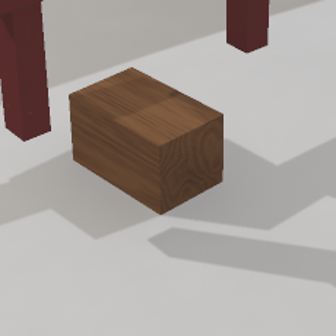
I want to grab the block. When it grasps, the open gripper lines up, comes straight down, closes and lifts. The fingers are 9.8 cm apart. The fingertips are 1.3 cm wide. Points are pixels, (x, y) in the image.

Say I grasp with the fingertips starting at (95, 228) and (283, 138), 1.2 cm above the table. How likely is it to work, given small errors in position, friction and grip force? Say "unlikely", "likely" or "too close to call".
too close to call
